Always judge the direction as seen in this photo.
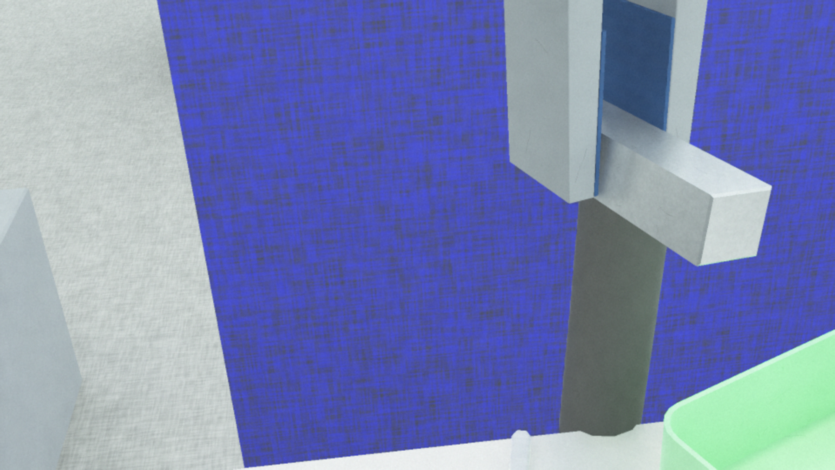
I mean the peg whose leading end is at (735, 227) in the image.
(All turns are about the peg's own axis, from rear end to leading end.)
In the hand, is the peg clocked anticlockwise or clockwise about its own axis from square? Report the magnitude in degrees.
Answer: clockwise, 6°
